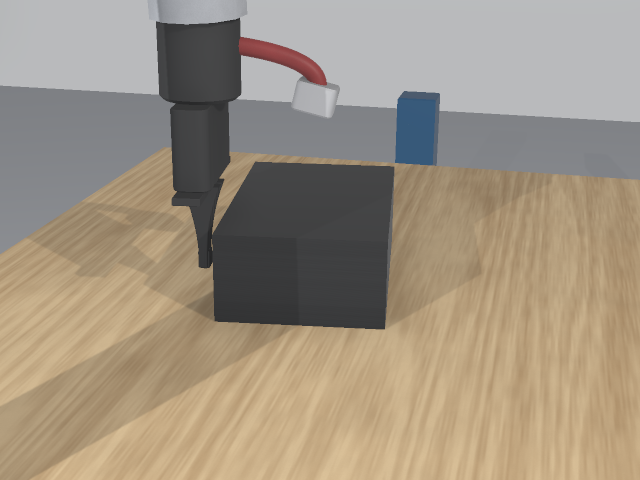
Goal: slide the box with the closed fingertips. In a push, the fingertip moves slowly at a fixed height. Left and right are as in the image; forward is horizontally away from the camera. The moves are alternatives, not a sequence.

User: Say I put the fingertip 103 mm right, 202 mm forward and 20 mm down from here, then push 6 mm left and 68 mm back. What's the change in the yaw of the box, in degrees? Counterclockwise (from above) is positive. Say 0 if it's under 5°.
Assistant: 0

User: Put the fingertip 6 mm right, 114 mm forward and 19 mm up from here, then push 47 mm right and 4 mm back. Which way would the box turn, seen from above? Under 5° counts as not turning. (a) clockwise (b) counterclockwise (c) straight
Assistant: a

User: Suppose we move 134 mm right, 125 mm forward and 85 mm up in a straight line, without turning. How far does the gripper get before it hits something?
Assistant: About 16 mm

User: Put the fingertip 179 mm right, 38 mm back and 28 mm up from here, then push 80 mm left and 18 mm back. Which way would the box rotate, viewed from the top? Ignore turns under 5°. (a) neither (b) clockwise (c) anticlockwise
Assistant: b

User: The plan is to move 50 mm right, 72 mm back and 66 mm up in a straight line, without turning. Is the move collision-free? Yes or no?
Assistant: No

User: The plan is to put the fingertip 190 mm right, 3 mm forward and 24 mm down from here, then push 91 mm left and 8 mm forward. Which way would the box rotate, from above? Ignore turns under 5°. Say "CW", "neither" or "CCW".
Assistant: CW

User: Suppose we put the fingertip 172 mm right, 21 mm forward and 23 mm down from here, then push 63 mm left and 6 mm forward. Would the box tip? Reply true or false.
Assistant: false

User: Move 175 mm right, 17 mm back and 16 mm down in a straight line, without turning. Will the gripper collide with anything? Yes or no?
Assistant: Yes

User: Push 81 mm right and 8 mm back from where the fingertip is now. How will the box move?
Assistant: It slides, and turns counterclockwise by about 25° (seen from above).

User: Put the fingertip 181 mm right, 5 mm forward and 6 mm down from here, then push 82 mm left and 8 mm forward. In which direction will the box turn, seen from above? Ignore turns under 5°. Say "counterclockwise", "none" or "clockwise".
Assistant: clockwise

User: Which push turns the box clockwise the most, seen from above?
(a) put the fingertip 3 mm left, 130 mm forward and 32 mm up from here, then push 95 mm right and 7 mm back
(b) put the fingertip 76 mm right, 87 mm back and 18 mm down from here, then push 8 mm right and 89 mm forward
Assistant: (a)
